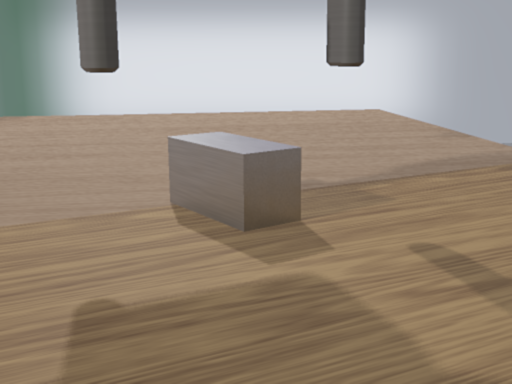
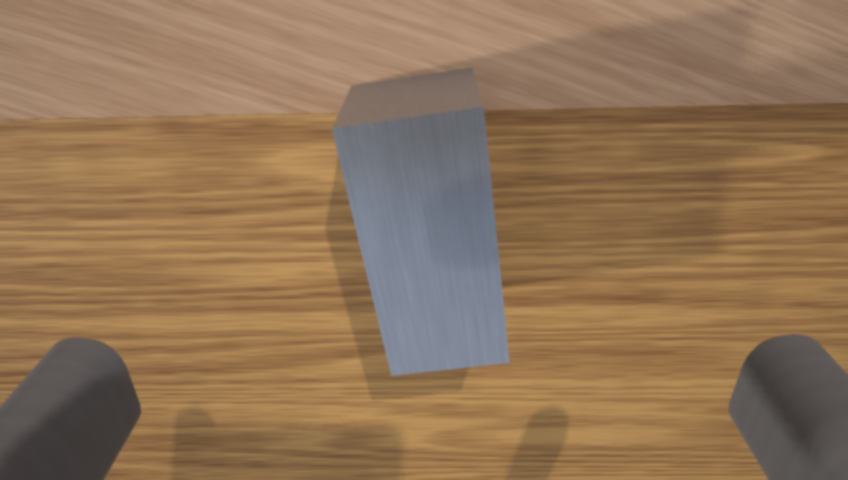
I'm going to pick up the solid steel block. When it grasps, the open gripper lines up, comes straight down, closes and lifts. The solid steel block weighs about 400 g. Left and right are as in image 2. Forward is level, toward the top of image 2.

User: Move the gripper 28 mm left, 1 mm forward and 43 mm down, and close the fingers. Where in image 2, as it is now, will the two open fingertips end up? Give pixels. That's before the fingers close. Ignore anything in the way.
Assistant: [99, 242] and [521, 239]

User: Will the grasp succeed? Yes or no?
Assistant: Yes
